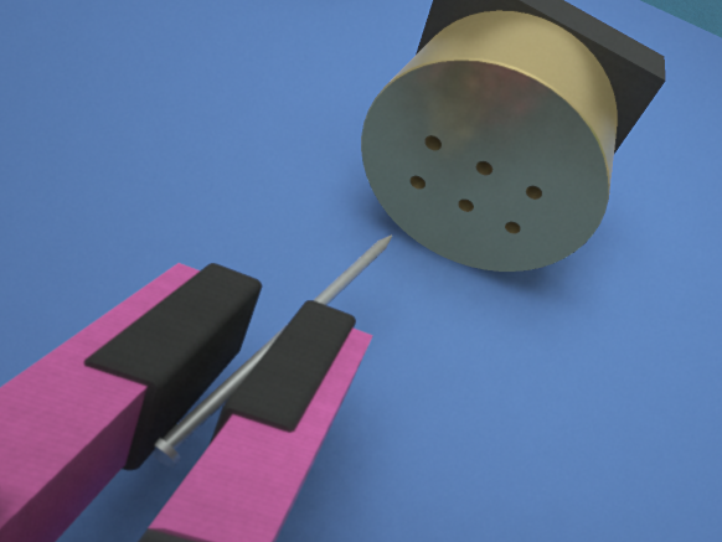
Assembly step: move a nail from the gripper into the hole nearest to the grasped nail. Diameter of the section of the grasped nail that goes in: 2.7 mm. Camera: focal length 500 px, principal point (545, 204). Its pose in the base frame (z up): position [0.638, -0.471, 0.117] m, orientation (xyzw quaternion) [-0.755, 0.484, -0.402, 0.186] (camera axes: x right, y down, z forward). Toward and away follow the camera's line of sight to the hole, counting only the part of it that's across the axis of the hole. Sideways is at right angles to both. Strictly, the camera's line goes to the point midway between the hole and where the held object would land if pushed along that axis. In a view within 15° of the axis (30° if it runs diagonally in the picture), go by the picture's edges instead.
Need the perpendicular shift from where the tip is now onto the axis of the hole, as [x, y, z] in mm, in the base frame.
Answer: [-0.1, 1.6, 0.1]
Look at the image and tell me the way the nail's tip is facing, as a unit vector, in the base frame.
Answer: [0.99, -0.16, 0.00]
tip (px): (391, 235)
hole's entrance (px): (417, 182)
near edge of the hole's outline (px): (421, 177)
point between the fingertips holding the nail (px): (272, 326)
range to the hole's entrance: 14.0 cm
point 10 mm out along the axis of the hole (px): (403, 204)
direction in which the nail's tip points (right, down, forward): [0.35, -0.50, 0.79]
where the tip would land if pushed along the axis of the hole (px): (423, 185)
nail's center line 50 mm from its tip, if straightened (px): (265, 437)
